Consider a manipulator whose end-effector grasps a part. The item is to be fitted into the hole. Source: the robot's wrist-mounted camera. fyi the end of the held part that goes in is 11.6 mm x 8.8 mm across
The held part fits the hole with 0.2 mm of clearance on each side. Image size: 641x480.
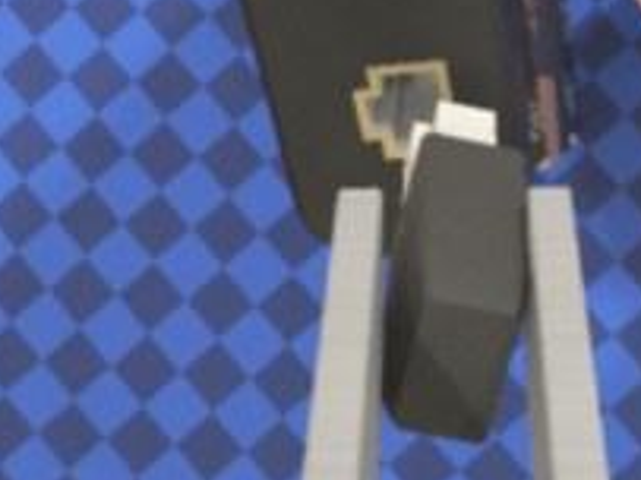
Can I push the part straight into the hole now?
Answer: No. Tilt the part's rear end 14 degrees away from the viewer, pivoting on its tip. Turn it 22 degrees anticlockwise, as seen from its rear end. Shift the part 0.5 cm to the left. Then guide it straight in.

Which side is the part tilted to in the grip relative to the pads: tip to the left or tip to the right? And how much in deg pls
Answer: 0 degrees

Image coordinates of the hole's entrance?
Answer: [414, 110]

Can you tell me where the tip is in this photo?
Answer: [455, 149]

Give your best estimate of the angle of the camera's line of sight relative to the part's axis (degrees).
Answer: 27

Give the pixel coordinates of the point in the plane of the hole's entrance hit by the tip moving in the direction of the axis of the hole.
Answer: [456, 116]

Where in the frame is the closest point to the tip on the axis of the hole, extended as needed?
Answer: [412, 143]
